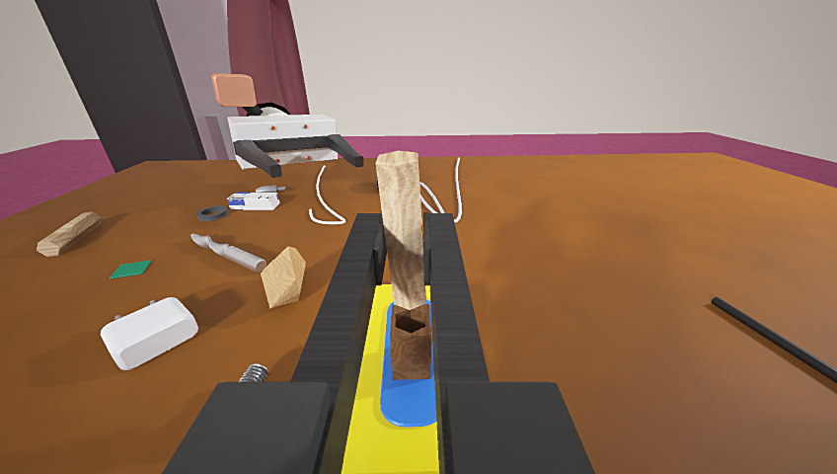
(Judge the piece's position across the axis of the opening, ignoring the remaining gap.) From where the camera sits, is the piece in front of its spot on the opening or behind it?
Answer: in front
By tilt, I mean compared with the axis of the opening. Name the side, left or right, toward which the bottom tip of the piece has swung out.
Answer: right
